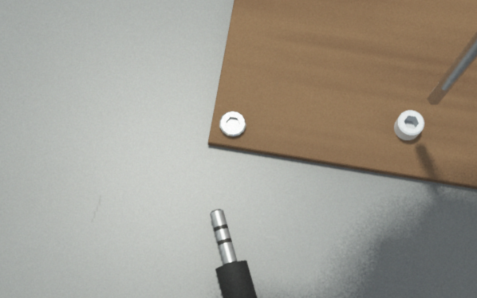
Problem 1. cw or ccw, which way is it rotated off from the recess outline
ccw
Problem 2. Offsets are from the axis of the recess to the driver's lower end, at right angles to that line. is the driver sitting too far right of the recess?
yes
